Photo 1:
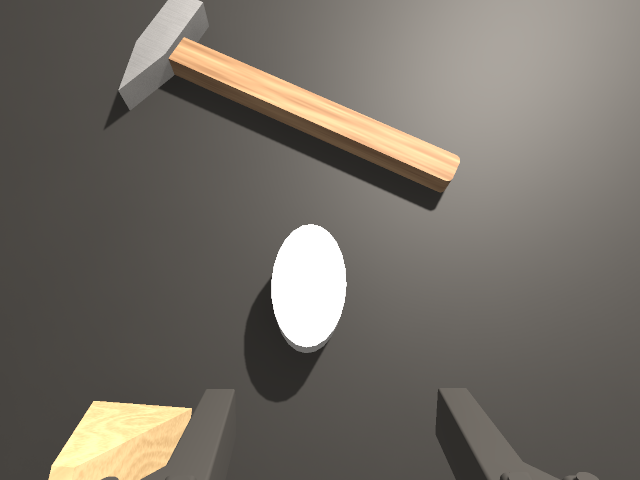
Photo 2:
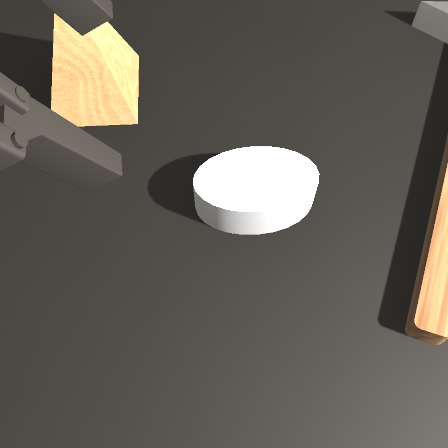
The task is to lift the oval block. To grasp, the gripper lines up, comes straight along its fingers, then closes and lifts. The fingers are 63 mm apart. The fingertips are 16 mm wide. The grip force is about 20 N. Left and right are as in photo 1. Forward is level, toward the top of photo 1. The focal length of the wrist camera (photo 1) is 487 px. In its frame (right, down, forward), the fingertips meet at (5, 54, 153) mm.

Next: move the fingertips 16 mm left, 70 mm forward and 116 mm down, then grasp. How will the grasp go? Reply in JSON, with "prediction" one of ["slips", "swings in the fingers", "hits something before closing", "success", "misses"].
{"prediction": "success"}
